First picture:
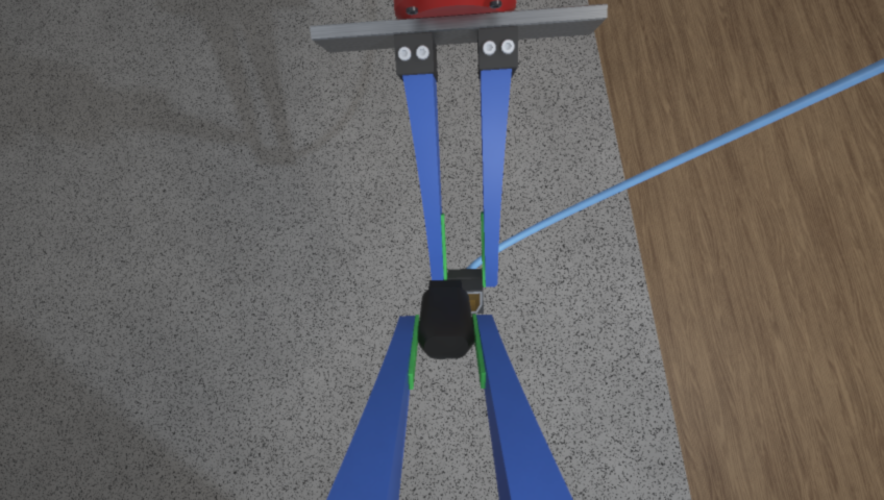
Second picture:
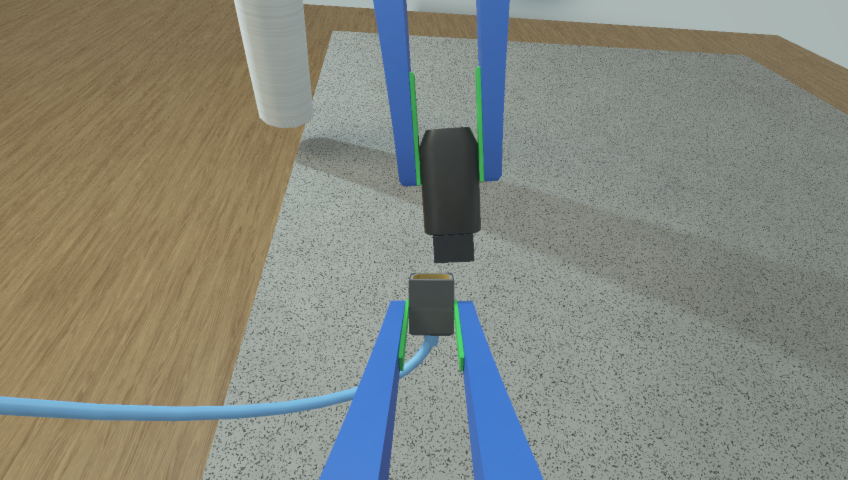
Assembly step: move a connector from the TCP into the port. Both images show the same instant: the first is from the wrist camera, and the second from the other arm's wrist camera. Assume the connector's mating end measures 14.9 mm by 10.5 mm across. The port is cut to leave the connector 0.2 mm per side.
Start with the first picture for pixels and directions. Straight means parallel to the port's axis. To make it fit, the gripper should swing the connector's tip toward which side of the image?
Right
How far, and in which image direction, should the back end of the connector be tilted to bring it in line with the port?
3° to the left
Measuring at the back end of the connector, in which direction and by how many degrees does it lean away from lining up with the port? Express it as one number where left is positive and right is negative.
-3°
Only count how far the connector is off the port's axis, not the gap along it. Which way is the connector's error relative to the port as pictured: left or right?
Left
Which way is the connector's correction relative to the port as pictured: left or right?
Right
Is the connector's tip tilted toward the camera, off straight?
No.
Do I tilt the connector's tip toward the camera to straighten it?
Yes.
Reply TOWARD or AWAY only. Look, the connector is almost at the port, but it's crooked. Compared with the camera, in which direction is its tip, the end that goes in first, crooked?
AWAY
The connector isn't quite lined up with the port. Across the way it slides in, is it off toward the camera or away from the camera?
toward
